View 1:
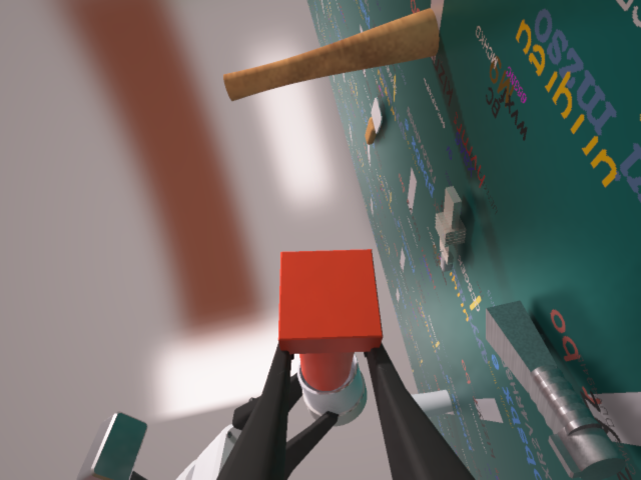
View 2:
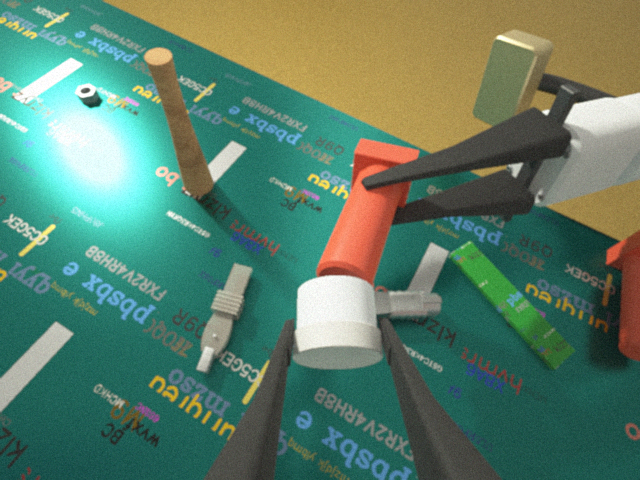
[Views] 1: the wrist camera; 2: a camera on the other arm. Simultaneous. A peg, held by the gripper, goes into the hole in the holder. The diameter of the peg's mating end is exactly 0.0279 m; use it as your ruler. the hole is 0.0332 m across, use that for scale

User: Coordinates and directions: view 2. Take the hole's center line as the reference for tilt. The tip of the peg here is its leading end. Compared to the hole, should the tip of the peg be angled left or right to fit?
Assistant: Right.
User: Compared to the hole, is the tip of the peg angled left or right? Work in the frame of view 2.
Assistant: Left.
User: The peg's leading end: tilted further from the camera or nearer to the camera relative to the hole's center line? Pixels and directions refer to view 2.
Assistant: nearer
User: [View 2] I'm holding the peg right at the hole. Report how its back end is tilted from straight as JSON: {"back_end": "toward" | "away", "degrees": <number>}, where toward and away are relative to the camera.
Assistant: {"back_end": "away", "degrees": 12}
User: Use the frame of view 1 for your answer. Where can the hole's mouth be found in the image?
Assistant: (327, 366)
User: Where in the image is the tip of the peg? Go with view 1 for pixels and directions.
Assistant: (325, 366)
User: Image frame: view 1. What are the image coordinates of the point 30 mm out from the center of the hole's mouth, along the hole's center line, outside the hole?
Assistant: (316, 332)
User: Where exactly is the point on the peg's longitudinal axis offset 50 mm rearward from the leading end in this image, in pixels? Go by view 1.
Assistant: (326, 335)
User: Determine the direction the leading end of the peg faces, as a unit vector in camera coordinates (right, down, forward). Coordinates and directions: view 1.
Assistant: [0.00, 0.56, 0.83]
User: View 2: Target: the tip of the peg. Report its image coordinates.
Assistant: (342, 283)
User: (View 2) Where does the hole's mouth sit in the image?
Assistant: (335, 291)
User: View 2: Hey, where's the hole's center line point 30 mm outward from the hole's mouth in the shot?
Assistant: (333, 238)
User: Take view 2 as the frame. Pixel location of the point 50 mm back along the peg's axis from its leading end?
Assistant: (368, 214)
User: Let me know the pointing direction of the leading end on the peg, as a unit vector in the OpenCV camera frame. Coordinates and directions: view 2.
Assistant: [-0.33, 0.70, -0.63]
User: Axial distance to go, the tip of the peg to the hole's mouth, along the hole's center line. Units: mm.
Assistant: 4.6 mm
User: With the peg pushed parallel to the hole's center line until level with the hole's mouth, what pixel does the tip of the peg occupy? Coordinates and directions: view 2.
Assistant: (342, 291)
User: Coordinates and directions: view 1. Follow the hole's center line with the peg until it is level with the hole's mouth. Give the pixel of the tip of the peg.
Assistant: (327, 371)
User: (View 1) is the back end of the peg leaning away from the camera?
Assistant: no
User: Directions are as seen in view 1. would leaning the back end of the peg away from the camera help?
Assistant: yes
